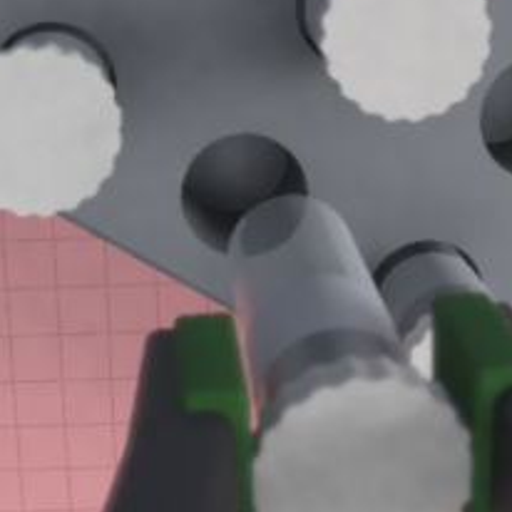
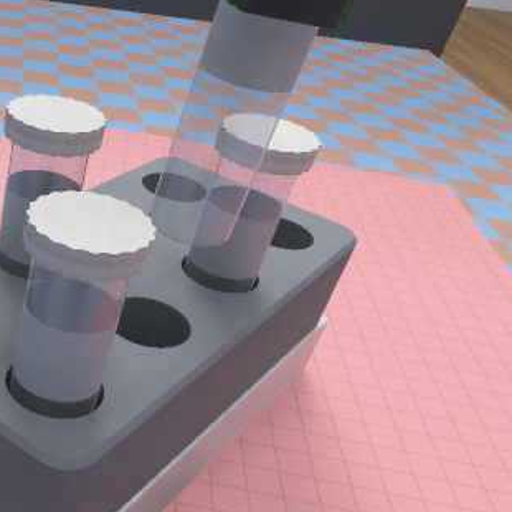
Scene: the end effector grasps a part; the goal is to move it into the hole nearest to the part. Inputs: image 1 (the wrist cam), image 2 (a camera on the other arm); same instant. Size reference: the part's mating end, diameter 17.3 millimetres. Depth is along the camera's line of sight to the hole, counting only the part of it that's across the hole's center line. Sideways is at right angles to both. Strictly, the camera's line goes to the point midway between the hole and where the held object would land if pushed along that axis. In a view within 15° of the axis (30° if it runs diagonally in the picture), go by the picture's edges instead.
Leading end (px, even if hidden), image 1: [289, 252]
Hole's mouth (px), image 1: [244, 195]
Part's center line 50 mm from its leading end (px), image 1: [342, 415]
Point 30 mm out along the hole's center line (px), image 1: [262, 251]
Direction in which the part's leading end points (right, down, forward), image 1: [0.01, -0.28, 0.96]
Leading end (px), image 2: [187, 227]
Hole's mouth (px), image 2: [147, 321]
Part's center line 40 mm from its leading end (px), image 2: [264, 24]
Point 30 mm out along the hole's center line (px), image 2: [185, 197]
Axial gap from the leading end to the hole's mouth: 21.6 mm
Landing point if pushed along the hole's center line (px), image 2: [160, 312]
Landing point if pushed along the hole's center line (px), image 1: [273, 212]
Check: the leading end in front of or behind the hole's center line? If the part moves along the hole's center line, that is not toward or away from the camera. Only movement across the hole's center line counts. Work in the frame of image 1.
Behind
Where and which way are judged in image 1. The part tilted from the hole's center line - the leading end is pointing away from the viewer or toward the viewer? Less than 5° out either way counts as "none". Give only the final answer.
none
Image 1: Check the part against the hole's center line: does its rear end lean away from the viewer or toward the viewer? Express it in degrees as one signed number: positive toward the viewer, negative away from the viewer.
-3
